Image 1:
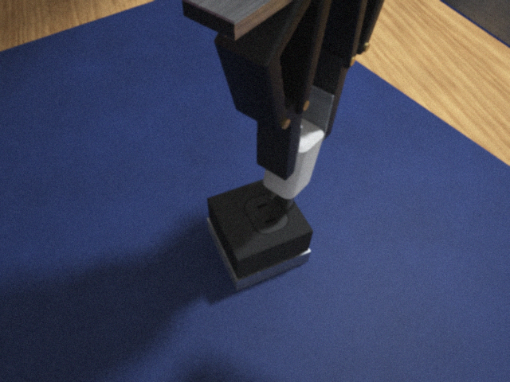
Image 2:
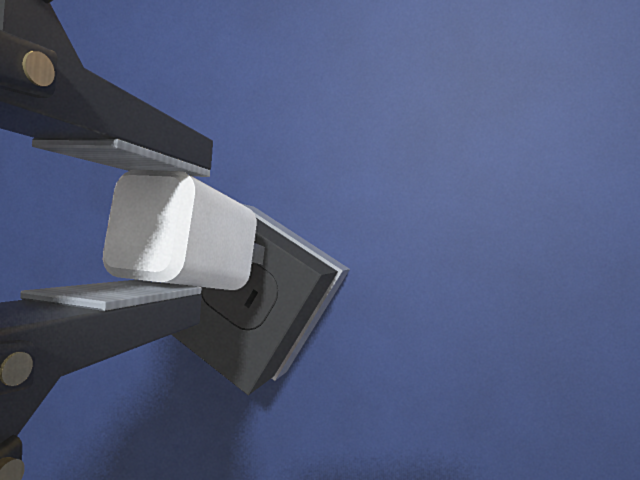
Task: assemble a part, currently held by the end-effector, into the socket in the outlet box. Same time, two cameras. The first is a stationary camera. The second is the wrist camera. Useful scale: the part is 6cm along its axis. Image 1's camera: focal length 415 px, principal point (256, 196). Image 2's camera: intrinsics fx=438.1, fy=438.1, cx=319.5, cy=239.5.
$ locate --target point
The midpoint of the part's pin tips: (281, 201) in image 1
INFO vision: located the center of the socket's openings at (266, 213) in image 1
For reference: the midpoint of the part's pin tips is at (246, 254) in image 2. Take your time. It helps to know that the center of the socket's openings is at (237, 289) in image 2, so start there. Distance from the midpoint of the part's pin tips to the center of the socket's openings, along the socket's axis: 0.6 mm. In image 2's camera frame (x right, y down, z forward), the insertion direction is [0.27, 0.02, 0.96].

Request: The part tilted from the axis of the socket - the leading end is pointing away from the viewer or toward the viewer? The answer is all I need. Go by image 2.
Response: Away

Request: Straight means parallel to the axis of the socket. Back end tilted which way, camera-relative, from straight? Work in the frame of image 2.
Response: Toward the camera.

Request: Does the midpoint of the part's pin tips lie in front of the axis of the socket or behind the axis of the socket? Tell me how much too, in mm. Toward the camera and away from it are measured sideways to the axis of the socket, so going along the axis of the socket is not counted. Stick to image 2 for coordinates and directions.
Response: 5 mm in front

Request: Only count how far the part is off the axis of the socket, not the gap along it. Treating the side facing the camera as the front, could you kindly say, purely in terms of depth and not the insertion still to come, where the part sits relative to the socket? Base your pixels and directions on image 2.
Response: In front of it

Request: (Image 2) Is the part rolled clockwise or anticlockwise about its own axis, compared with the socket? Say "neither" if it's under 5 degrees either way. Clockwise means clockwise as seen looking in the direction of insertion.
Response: Anticlockwise

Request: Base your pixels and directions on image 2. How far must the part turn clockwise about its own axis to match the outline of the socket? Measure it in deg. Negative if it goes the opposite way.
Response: +28

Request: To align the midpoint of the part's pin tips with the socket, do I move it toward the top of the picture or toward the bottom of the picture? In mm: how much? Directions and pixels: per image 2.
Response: 12 mm down

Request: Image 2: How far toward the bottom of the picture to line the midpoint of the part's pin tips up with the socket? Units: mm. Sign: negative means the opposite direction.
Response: +12

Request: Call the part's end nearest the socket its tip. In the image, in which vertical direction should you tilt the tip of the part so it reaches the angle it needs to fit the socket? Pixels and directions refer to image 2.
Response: Up

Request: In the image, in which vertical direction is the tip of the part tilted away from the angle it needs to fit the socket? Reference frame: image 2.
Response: Down

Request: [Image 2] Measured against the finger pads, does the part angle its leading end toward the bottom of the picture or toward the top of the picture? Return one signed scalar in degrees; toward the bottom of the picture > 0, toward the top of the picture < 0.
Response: +8
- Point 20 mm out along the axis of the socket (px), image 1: (267, 194)
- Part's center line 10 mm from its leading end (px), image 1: (283, 191)
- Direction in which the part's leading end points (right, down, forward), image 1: [-0.12, 0.67, 0.73]
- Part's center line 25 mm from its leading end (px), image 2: (213, 243)
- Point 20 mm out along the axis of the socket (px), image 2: (209, 294)
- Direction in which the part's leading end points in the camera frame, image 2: [0.25, 0.16, 0.96]
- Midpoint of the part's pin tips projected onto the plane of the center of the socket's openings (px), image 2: (246, 254)
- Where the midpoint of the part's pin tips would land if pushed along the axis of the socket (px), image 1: (281, 202)

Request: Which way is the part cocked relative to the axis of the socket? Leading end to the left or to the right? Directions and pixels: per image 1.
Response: Left

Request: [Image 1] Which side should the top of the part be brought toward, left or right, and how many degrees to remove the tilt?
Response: Left, 5°
